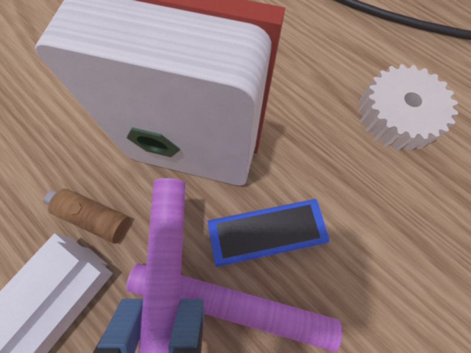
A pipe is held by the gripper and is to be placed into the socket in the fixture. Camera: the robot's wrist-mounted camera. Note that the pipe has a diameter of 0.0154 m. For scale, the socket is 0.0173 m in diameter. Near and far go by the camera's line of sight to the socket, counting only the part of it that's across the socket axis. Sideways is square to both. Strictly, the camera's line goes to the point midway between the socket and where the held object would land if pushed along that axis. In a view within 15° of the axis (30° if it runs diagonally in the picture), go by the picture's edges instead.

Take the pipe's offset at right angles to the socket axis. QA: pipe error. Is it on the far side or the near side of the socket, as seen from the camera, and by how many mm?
Near side, 9.0 mm
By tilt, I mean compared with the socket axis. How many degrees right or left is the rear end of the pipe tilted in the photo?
14° right.
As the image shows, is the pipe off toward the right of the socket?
Yes
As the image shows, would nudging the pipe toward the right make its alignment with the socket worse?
Yes
